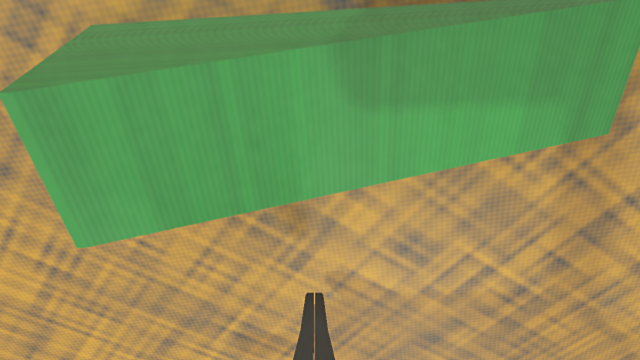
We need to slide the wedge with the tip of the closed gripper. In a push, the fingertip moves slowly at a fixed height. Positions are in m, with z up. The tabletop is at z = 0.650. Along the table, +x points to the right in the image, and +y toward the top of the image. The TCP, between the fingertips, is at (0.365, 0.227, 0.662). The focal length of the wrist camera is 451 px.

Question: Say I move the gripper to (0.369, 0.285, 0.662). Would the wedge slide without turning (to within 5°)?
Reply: No.

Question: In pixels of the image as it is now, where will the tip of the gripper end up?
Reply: (329, 112)
